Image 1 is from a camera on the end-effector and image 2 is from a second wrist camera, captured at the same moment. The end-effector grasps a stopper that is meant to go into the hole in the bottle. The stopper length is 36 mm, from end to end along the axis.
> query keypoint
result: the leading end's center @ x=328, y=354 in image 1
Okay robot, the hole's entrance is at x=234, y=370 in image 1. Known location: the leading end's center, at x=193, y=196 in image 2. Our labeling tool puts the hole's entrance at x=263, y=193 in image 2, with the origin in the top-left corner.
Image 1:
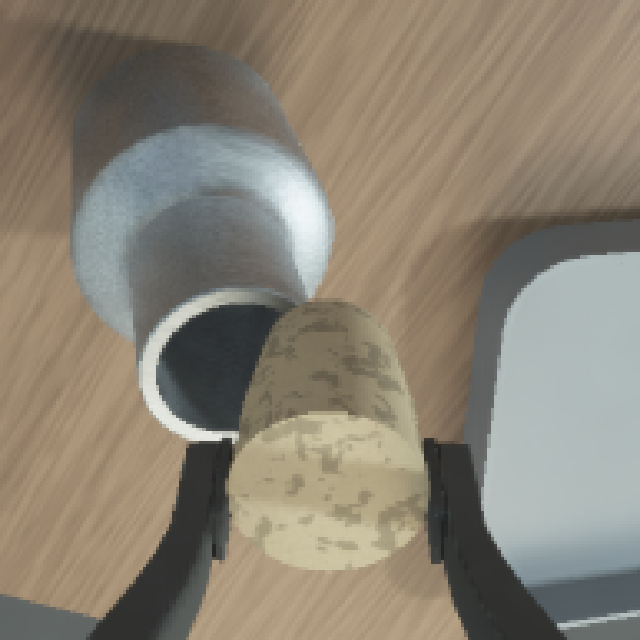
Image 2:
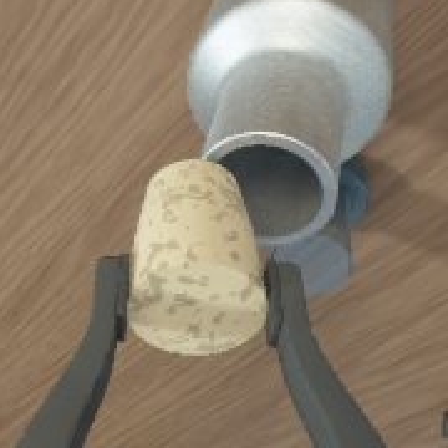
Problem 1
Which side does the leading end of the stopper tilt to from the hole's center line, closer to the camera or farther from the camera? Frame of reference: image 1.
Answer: farther
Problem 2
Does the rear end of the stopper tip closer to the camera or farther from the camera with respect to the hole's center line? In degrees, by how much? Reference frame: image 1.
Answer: closer, 4°
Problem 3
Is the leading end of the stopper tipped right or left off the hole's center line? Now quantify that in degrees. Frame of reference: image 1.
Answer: right, 12°
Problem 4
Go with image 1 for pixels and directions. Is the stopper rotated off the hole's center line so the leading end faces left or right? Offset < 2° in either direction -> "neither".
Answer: right
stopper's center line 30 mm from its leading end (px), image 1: x=328, y=469
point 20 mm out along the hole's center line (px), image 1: x=252, y=443
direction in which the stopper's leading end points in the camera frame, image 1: [0.02, -0.43, 0.90]
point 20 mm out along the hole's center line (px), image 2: x=251, y=250
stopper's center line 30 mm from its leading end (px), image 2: x=196, y=291
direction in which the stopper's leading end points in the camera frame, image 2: [0.02, -0.70, 0.71]
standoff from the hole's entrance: 2.6 mm
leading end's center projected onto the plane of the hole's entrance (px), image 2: x=195, y=190
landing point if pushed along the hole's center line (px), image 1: x=325, y=346
